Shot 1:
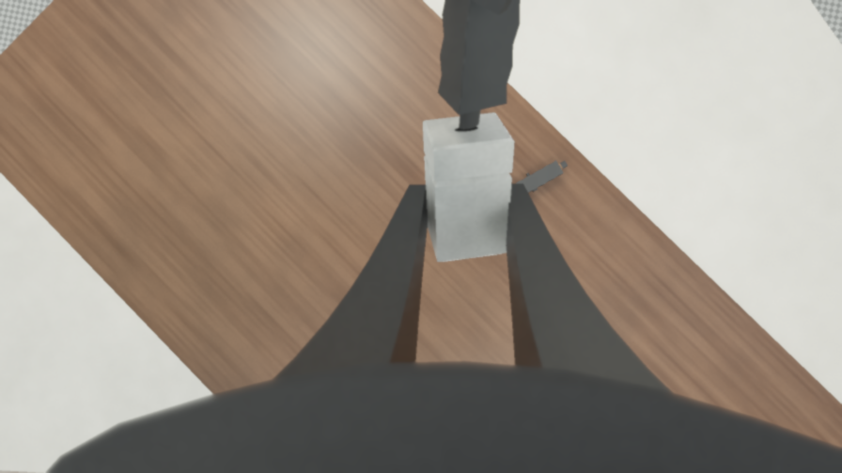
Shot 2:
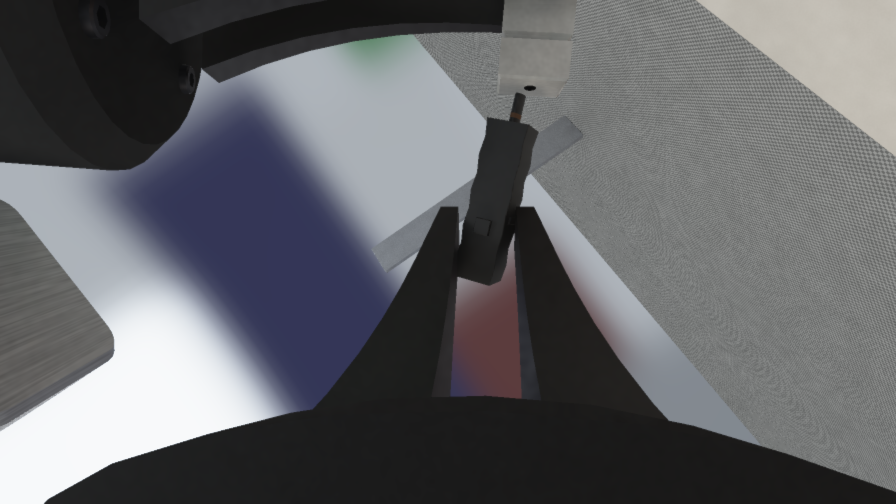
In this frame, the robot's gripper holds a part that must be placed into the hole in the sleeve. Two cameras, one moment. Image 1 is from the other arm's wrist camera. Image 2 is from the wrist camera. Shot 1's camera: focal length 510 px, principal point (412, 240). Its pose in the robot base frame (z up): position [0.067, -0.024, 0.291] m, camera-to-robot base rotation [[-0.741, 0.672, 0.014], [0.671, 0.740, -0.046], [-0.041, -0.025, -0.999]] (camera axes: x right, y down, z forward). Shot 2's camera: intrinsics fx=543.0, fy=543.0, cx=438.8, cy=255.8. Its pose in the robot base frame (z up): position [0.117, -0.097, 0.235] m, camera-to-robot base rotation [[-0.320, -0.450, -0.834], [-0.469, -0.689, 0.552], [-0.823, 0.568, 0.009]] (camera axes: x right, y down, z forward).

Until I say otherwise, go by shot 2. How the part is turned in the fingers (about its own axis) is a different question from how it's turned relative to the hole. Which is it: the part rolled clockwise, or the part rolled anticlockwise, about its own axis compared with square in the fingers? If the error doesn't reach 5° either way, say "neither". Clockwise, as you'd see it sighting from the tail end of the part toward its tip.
anticlockwise
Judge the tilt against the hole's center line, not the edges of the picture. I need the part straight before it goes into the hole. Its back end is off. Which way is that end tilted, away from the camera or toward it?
Away from the camera.
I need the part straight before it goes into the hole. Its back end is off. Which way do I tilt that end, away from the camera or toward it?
Toward the camera.
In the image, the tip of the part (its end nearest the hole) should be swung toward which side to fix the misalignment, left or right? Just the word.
left
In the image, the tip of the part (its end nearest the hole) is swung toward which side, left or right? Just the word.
right
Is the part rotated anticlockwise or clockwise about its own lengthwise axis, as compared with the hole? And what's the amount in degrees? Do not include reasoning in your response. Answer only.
16° anticlockwise
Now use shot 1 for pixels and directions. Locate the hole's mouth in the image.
(466, 128)
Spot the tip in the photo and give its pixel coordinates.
(468, 125)
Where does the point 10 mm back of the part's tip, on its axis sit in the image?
(475, 66)
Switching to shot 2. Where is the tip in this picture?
(520, 94)
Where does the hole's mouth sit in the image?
(529, 88)
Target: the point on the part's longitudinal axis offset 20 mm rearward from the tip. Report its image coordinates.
(493, 212)
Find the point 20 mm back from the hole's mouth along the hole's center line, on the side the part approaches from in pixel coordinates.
(518, 208)
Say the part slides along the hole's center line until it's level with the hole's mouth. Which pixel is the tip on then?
(521, 87)
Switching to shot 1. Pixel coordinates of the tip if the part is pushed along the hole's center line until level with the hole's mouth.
(468, 132)
